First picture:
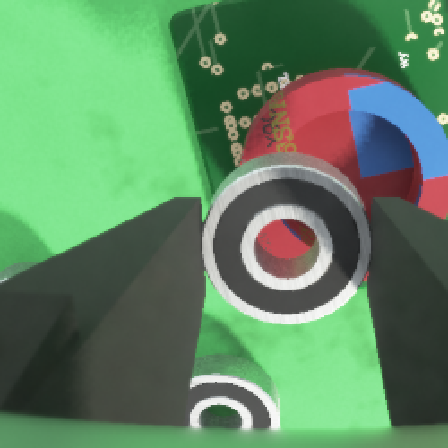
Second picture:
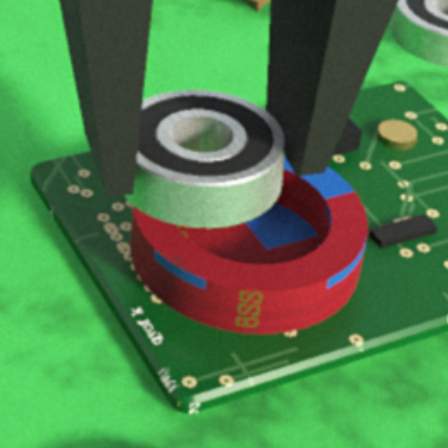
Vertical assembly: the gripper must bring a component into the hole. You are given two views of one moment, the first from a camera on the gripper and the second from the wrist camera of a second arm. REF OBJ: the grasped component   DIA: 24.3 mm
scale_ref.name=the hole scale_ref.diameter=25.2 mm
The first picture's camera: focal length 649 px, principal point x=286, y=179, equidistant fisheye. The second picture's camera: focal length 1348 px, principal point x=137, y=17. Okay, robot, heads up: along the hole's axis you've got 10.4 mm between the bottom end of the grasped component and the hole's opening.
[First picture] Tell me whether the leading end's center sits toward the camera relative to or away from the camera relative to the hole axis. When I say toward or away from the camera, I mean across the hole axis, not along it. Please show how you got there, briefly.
The first picture: leading end at x=286, y=230, hole at x=348, y=185
The second picture: leading end at x=198, y=175, hole at x=250, y=209
Let g be the gap along the axis, d the offset away from the first picture's camera, and s the offset to the right in the first picture
s ≈ -10.8 mm
In the first picture it looks 3.5 mm out along the axis: 0.34 g + 0.93 d + 0.14 s = 3.5
In the second picture it looks 3.7 mm out along the axis: 0.78 g - 0.52 d + 0.34 s = 3.7
Solving: g = 10.5 mm, d = 1.6 mm
Final answer: Away
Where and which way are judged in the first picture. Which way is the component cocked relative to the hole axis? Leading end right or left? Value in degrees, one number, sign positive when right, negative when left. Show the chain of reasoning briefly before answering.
Leading end at x=286, y=230
10 mm back along its center line: x=286, y=256
If it were straight, that would be at x=288, y=259
The difference has a component of 1.0 px left
At about 7.33 px/mm, that's 1.0 / 7.33 = 0.1 mm
Its rear end leans asin(0.1 / 10) = 1° that way, so its leading end points right
Final answer: 1
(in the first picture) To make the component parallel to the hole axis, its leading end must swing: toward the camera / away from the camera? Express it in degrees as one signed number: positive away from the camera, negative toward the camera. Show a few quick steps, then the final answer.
Leading end at x=286, y=230
10 mm back along its center line: x=286, y=256
If it were straight, that would be at x=288, y=259
The difference has a component of 2.6 px toward the camera
At about 6.64 px/mm, that's 2.6 / 6.64 = 0.4 mm
Its rear end leans asin(0.4 / 10) = 2° that way, so its leading end points away from the camera
Final answer: -2
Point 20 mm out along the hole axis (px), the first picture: x=364, y=233
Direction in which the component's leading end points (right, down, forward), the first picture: [0.00, -0.28, 0.96]
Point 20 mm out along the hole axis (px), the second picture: x=265, y=102
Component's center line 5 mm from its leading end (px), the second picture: x=200, y=147
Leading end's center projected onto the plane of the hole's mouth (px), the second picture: x=192, y=231
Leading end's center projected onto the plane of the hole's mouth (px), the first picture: x=285, y=205
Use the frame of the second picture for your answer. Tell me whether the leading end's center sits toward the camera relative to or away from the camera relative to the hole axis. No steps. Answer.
Toward
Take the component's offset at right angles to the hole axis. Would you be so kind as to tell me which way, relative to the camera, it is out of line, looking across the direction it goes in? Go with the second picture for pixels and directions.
Toward the camera
